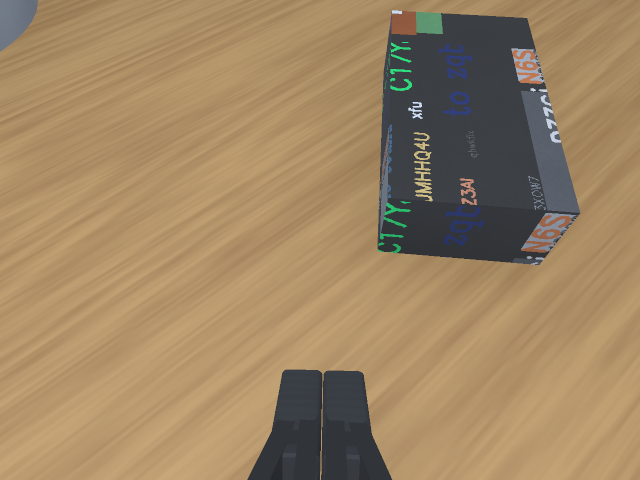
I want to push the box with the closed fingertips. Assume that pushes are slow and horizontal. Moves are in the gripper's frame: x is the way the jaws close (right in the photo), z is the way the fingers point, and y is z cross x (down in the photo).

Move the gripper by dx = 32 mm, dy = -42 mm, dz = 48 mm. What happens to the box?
It slides along with almost no turn.
